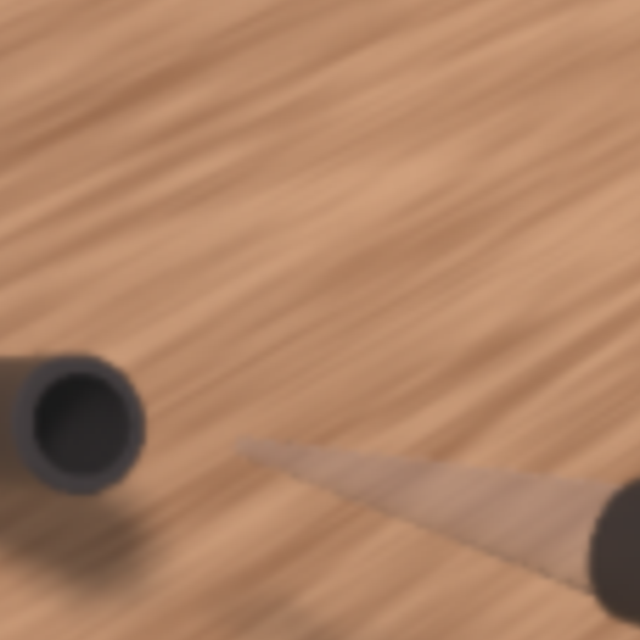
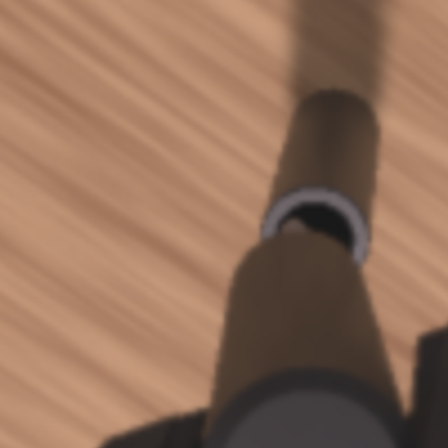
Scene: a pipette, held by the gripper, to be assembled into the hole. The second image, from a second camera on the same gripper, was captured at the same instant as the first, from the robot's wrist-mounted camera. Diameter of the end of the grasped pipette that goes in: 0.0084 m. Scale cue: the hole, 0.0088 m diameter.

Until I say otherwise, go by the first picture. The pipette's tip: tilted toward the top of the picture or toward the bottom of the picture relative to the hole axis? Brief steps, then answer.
Tip at (242, 447)
30 mm back along its center line: (484, 509)
If it were straight, that would be at (444, 451)
The difference has a component of 58.1 px toward the bottom of the picture
At about 13.76 px/mm, that's 58.1 / 13.76 = 4.2 mm
Its rear end leans asin(4.2 / 30) = 8° that way, so its tip points toward the top of the picture
Answer: up
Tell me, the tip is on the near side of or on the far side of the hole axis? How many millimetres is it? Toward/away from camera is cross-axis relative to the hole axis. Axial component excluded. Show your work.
The first picture: tip at (242, 447), hole at (82, 424)
The second picture: tip at (293, 227), hole at (314, 239)
Let g be the gap along the axis, d the offset away from the first picture's camera, and s the offset downward in the first picture
s ≈ 1.7 mm
In the first picture it looks 12.5 mm out along the axis: 0.42 g + 0.91 d - 0.01 s = 12.5
In the second picture it looks -0.8 mm out along the axis: 0.3 g - 0.77 d - 0.56 s = -0.8
Solving: g = 16.4 mm, d = 6.2 mm
Answer: far side, 6.2 mm
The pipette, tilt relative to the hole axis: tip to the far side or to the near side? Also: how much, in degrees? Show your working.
Tip at (242, 447)
30 mm back along its center line: (484, 509)
If it were straight, that would be at (444, 451)
The difference has a component of 43.8 px to the far side
At about 11.65 px/mm, that's 43.8 / 11.65 = 3.8 mm
Its rear end leans asin(3.8 / 30) = 7° that way, so its tip points to the near side
Answer: near side, 7 degrees
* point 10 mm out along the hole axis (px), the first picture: (135, 424)
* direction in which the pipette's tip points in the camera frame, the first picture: [-0.73, -0.22, 0.65]
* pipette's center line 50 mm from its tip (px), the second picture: (298, 305)
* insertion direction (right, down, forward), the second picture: [-0.05, -0.32, 0.95]
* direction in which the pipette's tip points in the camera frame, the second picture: [-0.13, -0.14, 0.98]
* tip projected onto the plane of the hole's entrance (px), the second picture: (303, 183)
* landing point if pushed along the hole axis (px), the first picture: (150, 445)
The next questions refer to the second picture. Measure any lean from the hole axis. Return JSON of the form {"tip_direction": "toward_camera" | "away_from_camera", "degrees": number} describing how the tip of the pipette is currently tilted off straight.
{"tip_direction": "away_from_camera", "degrees": 11}
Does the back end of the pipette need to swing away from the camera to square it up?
Yes
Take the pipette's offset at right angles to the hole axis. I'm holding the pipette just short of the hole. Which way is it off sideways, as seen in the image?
Left.
